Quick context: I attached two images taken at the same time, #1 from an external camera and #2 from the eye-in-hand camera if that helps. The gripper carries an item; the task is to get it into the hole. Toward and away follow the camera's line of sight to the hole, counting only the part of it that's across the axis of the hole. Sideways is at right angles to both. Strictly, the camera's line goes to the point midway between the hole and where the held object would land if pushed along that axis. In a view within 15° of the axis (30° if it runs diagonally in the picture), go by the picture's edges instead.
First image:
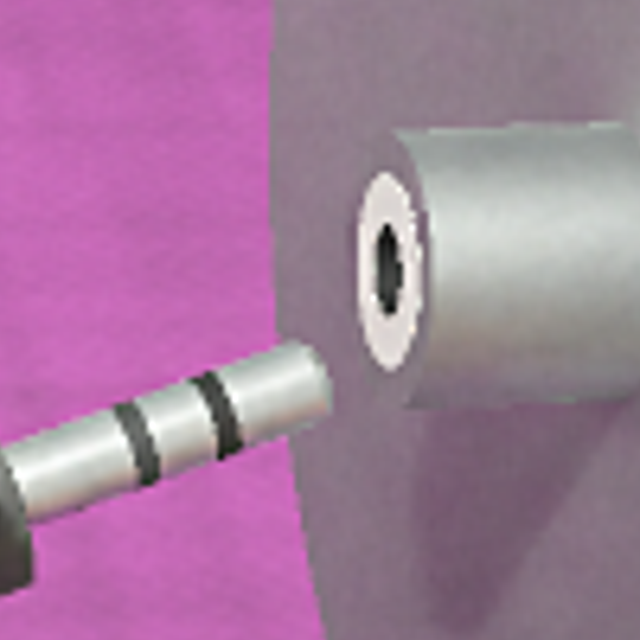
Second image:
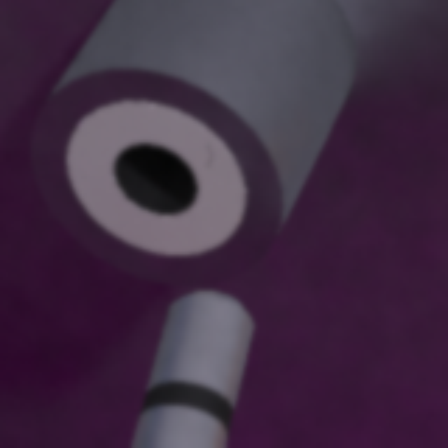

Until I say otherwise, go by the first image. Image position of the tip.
(319, 377)

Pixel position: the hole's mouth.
(388, 271)

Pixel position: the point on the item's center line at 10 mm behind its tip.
(90, 460)

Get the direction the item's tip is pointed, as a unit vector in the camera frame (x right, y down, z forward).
[0.93, -0.34, 0.10]

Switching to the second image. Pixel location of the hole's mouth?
(155, 179)

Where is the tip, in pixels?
(213, 307)

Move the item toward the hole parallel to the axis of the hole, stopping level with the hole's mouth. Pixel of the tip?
(246, 243)

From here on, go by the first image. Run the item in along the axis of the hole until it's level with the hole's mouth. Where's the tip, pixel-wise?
(409, 373)

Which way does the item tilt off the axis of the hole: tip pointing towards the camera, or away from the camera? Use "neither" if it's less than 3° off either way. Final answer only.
neither

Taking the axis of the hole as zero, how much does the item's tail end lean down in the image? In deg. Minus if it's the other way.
+16.9

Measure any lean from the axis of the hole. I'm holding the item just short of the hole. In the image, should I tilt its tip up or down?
Down

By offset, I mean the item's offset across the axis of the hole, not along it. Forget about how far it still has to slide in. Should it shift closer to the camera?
No
